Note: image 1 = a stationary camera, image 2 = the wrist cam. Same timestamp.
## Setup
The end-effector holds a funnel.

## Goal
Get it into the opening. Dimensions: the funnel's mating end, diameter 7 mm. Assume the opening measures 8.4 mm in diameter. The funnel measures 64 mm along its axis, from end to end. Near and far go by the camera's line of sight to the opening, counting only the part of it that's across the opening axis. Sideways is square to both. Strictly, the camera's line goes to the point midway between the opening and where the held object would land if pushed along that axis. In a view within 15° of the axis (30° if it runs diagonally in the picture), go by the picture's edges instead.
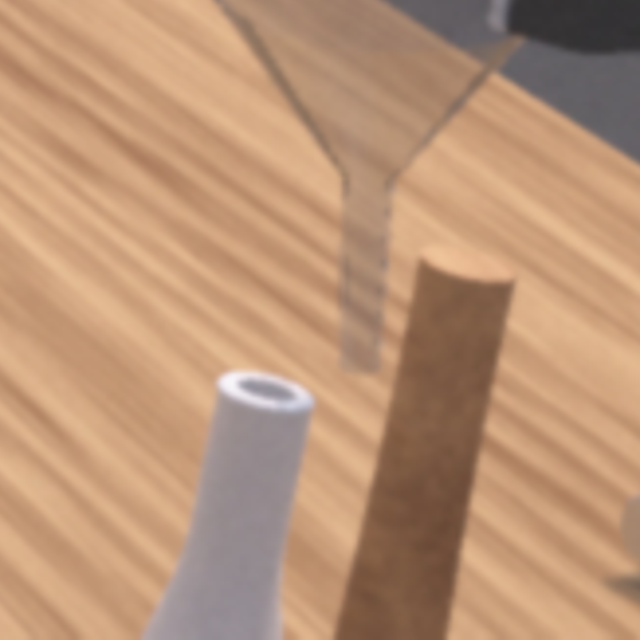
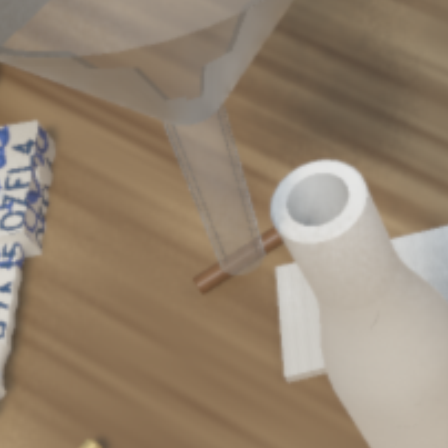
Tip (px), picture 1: (359, 365)
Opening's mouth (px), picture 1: (266, 389)
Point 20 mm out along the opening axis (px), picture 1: (295, 247)
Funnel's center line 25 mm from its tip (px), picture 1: (367, 192)
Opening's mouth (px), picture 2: (317, 199)
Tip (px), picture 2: (242, 258)
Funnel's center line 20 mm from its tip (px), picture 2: (205, 147)
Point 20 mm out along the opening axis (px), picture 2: (273, 113)
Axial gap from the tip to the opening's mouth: 4.1 mm
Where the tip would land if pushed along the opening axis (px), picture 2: (252, 273)
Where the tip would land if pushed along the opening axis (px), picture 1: (353, 395)
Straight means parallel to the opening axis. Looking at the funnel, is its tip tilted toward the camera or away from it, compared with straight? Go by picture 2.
toward
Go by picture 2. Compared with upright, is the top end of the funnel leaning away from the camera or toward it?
away
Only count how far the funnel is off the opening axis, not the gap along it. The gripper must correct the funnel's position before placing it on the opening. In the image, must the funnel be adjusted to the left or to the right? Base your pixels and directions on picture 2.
To the right
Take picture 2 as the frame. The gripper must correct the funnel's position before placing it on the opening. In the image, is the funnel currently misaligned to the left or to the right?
To the left
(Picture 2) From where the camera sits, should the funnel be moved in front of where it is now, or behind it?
behind
